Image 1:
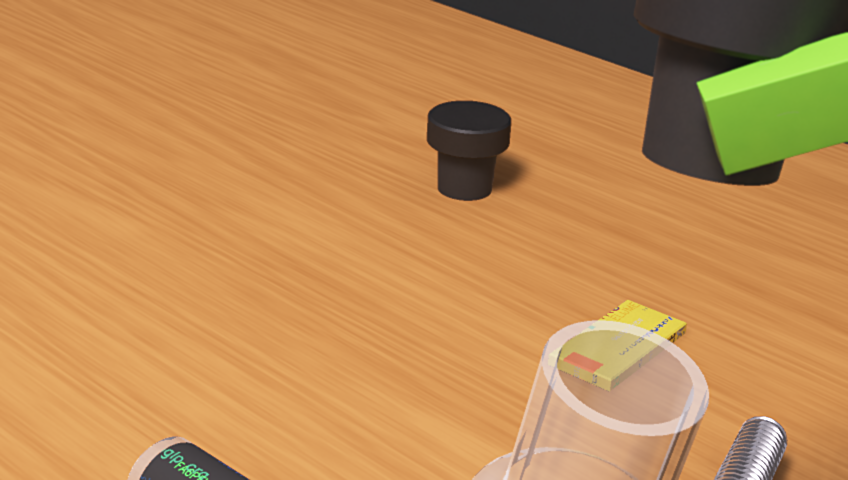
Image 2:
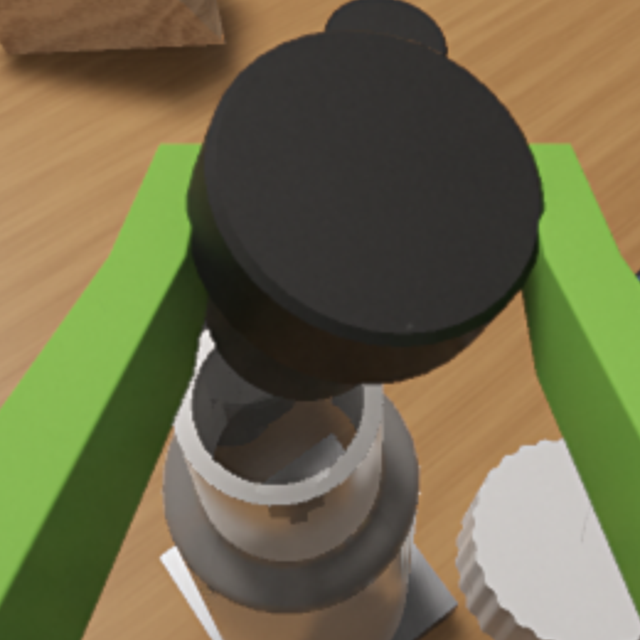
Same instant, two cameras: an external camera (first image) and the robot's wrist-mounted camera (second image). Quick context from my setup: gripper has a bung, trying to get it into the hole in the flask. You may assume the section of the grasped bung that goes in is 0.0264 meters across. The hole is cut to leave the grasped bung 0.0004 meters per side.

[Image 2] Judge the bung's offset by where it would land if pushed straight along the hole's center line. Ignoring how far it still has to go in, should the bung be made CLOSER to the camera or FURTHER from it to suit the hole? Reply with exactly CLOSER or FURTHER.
FURTHER

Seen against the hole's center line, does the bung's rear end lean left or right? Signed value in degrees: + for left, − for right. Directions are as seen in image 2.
-16

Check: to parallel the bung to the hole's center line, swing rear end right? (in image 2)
no

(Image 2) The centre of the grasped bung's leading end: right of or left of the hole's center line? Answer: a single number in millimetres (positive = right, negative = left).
4.7

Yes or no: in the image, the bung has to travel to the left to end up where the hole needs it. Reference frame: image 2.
Yes
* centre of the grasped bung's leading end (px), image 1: x=709, y=163
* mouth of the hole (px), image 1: x=625, y=375
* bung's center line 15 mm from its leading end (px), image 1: x=728, y=81
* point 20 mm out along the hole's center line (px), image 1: x=653, y=294
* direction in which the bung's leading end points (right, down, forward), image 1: [-0.15, 0.93, 0.33]
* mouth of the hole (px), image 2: x=277, y=398
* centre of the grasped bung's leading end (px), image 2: x=299, y=305
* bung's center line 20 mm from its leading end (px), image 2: x=342, y=237
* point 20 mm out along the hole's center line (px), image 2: x=270, y=351
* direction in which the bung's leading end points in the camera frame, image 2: [-0.28, 0.52, 0.81]
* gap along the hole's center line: 46.2 mm
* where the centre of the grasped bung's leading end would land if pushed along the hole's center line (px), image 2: x=312, y=424
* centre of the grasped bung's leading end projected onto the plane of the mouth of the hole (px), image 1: x=640, y=358

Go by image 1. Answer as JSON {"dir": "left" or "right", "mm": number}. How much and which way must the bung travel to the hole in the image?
{"dir": "left", "mm": 1.7}

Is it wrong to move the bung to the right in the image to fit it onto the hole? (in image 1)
Yes

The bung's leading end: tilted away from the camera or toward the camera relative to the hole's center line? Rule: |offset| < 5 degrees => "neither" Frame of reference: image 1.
toward

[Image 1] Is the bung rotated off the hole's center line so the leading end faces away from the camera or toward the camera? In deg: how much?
toward, 15 degrees
